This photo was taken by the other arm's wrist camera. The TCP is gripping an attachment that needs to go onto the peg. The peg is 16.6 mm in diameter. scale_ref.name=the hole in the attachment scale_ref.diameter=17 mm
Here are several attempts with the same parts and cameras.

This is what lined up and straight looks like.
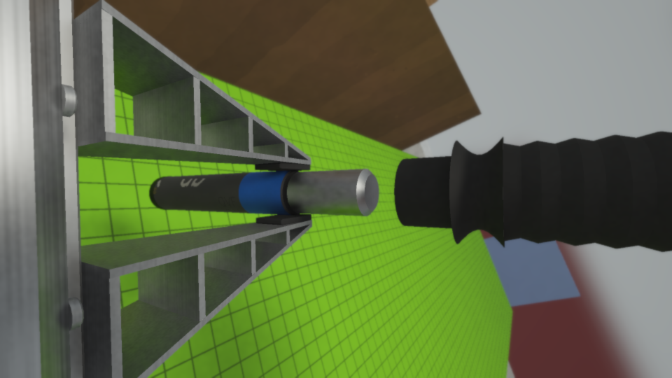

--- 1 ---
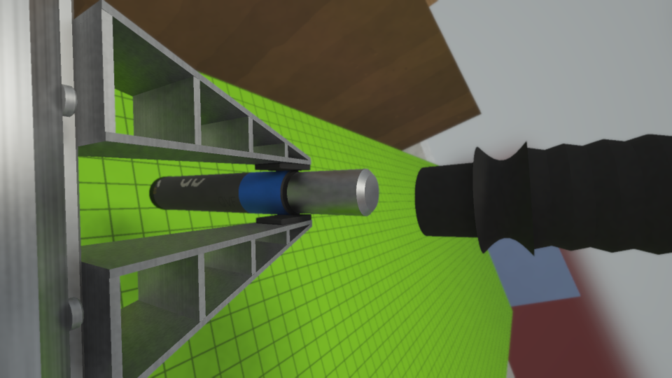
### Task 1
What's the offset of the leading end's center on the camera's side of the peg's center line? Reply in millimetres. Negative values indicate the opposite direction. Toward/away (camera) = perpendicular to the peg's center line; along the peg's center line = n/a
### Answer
-1.2
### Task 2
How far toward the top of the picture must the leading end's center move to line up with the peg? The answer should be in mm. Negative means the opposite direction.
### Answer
2.9
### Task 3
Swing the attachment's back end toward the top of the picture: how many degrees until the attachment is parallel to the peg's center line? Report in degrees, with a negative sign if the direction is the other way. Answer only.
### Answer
-2.7
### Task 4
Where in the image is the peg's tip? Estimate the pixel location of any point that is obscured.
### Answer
(372, 192)
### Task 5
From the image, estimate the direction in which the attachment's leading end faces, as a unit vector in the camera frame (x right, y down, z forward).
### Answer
[-0.84, 0.06, 0.54]

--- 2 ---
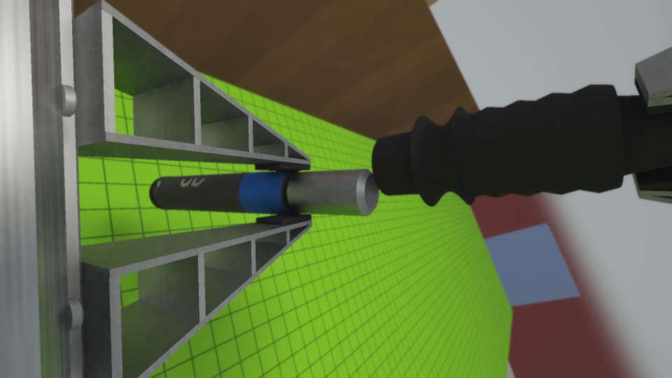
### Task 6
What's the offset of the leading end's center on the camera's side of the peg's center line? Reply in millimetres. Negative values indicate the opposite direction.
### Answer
-9.9
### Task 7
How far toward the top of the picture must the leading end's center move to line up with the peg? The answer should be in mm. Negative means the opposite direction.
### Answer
-9.1
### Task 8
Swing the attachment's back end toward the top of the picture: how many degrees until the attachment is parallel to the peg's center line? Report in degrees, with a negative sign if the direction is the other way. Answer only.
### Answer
-3.8
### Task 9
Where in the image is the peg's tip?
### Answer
(372, 192)
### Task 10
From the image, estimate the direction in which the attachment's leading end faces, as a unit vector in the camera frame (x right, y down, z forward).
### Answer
[-0.79, 0.07, 0.61]

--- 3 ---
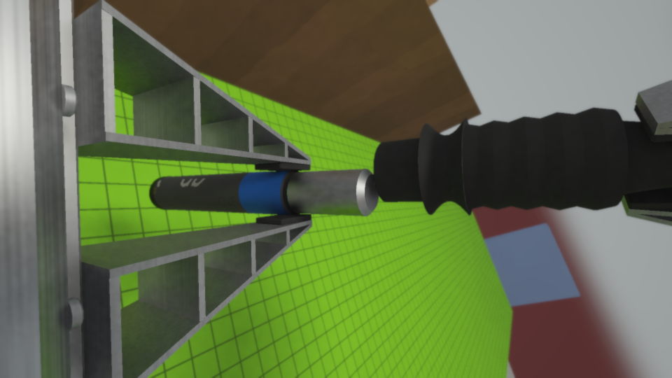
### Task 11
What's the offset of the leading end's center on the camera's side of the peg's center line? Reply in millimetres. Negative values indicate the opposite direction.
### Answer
-7.8
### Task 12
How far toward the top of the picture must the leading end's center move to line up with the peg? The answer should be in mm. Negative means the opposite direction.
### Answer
-7.1
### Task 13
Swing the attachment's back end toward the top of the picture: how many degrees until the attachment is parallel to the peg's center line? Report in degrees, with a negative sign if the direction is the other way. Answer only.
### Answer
-1.2
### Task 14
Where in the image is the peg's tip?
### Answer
(372, 192)
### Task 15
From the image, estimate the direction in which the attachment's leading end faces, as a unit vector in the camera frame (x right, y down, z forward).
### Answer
[-0.86, 0.03, 0.51]
